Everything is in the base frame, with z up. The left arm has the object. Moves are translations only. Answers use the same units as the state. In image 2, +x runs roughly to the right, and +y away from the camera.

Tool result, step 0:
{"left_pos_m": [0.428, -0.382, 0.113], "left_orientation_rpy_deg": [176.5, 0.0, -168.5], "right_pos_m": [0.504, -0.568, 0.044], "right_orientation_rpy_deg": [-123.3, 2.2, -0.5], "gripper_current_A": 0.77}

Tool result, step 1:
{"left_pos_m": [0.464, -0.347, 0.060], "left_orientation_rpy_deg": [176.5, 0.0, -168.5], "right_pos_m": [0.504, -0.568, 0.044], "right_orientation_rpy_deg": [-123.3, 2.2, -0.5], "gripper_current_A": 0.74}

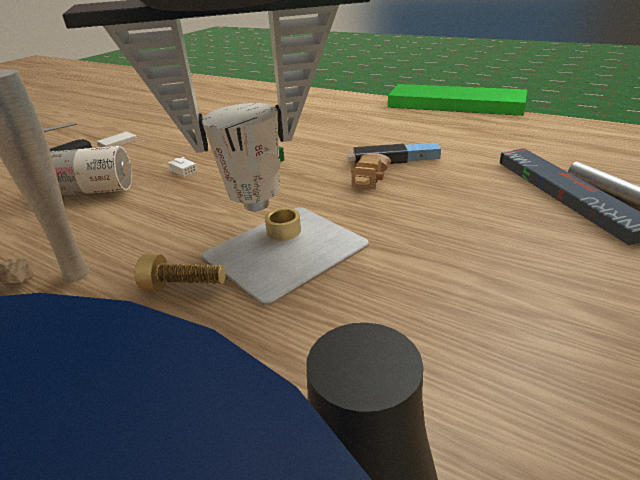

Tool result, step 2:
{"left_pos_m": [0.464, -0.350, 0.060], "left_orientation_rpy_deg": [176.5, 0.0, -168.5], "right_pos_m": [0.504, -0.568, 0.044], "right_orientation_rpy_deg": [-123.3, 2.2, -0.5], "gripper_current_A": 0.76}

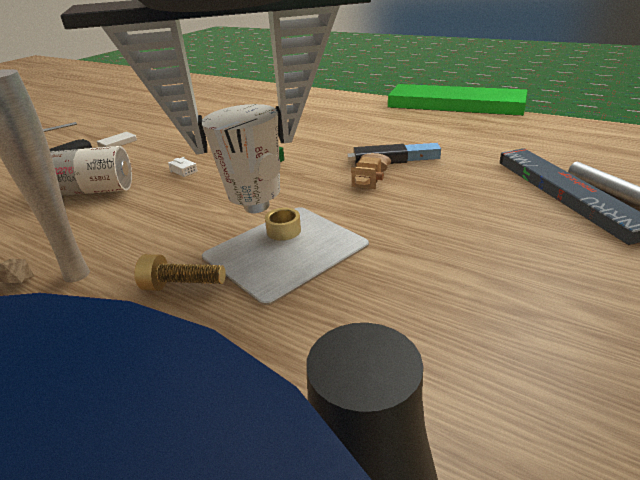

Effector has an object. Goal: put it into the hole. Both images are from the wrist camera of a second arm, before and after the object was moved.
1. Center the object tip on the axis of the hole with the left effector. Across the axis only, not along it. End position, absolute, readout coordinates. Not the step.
[0.478, -0.348, 0.060]
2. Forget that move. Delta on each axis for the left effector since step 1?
[0.000, -0.003, 0.000]
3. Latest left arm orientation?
[176.5, 0.0, -168.5]
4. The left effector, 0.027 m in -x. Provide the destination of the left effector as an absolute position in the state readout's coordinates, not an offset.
[0.437, -0.350, 0.060]
